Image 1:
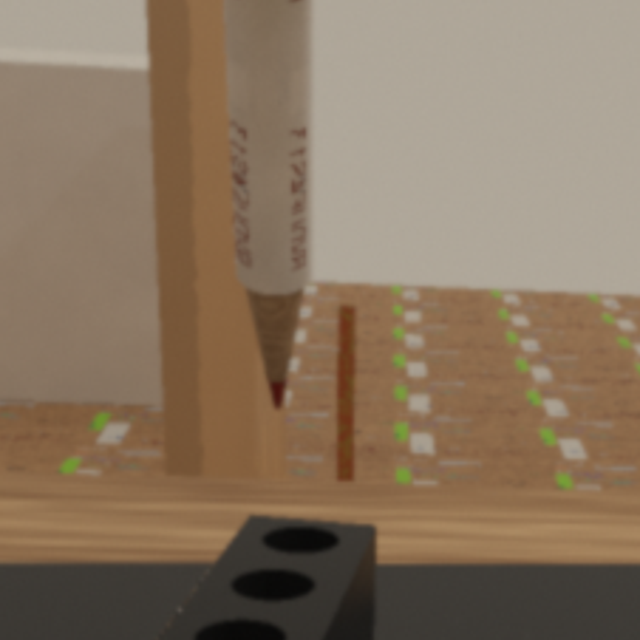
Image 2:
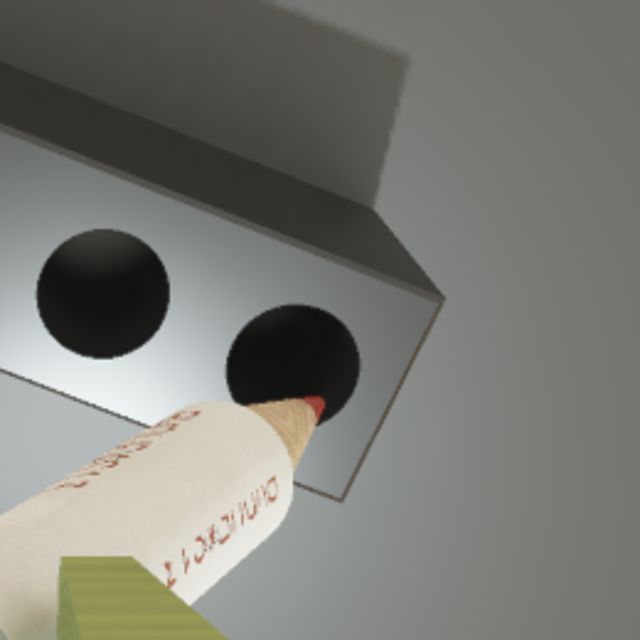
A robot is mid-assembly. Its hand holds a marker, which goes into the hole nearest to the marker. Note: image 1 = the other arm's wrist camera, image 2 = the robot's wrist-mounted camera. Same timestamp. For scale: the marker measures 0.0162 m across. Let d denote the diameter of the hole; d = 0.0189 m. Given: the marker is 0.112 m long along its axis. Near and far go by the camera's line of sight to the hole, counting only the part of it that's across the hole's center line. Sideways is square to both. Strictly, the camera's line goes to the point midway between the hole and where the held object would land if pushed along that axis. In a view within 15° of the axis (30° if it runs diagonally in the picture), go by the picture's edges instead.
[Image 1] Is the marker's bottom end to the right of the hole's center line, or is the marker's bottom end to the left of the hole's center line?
left
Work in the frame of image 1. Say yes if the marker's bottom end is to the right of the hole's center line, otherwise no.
no
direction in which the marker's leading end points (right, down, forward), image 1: [-0.10, 0.67, 0.74]
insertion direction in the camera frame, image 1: [-0.06, 0.91, 0.41]
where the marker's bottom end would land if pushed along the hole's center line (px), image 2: (286, 330)
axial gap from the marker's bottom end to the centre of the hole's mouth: 33.7 mm
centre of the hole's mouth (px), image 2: (292, 368)
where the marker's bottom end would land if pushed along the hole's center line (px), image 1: (278, 542)
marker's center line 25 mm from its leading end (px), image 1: (275, 318)
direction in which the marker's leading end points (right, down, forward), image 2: [0.47, -0.26, 0.84]
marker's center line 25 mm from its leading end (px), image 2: (253, 450)
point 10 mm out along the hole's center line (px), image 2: (301, 389)
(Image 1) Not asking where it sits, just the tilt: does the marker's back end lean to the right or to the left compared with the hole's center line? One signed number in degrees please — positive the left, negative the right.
0
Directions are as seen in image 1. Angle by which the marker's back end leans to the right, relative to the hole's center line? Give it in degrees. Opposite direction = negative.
0
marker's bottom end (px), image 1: (277, 407)
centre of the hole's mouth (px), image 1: (300, 539)
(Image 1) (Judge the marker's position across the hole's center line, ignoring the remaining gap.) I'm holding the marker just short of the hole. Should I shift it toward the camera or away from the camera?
I should shift it away from the camera.
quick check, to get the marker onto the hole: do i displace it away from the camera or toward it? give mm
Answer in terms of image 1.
away from the camera, 2.0 mm
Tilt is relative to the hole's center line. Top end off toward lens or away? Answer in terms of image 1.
toward
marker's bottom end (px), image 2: (317, 403)
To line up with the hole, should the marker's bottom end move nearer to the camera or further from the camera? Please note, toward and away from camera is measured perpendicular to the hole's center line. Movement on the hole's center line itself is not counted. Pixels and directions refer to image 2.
further
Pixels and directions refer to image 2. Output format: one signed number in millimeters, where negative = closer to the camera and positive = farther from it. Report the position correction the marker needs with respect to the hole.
5.5
